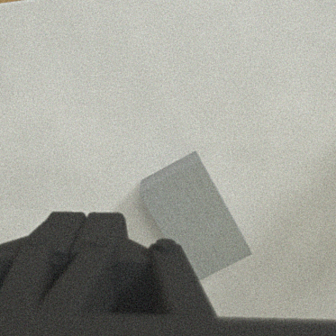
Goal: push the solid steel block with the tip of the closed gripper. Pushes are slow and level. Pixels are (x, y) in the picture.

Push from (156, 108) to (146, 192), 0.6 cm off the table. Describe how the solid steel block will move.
It slides, and turns counterclockwise by about 15° (seen from above).
